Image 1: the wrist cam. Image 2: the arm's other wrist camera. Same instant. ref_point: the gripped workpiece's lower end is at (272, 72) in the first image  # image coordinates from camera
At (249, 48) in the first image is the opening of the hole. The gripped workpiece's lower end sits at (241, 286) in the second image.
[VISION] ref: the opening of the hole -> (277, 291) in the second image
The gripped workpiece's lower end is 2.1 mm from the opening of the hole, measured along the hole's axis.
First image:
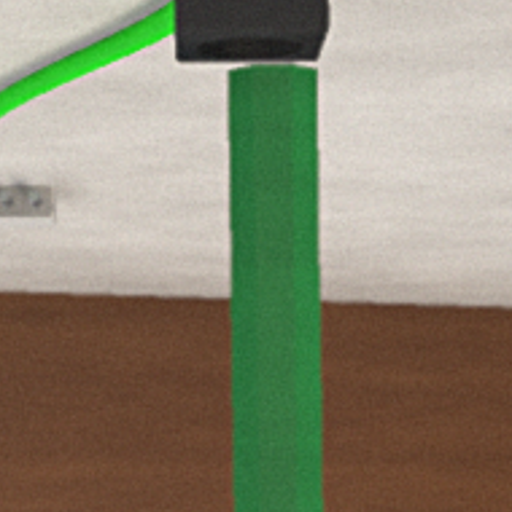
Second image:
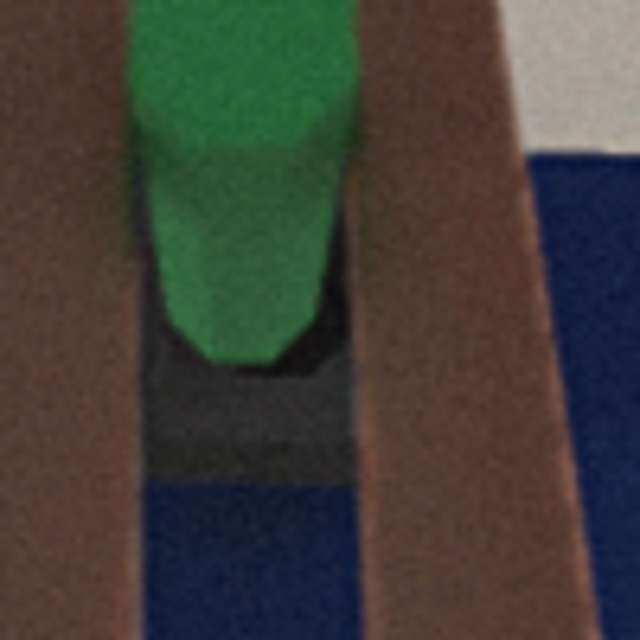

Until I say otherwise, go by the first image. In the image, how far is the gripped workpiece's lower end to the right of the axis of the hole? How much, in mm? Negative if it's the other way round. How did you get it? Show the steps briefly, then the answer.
Tip at (272, 72), hole at (249, 48)
Gap along the axis ≈ 2.1 mm
Pushed straight in, it lands at (272, 48)
Its miss has a component of 22.4 px to the right
Scale that way ≈ 11.43 px/mm
Offset = 22.4 / 11.43 = 2.0 mm
=> 2.0
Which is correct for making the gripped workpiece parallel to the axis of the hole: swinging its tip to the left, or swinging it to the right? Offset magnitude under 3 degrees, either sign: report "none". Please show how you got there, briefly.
Tip at (272, 72)
30 mm back along its center line: (277, 414)
If it were straight, that would be at (278, 414)
The difference has a component of 1.3 px to the left
At about 11.26 px/mm, that's 1.3 / 11.26 = 0.1 mm
Its tail end leans asin(0.1 / 30) = 0° that way
=> none
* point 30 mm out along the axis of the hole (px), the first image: (255, 391)
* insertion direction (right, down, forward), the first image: [-0.02, -1.00, -0.07]
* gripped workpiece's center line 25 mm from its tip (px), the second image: (241, 232)
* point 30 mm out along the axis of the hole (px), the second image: (280, 225)
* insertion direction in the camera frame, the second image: [0.00, 0.33, 0.94]
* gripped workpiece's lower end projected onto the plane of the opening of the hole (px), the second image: (241, 290)
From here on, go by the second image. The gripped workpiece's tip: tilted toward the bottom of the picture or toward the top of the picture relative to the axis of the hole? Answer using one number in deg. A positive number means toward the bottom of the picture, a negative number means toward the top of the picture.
0
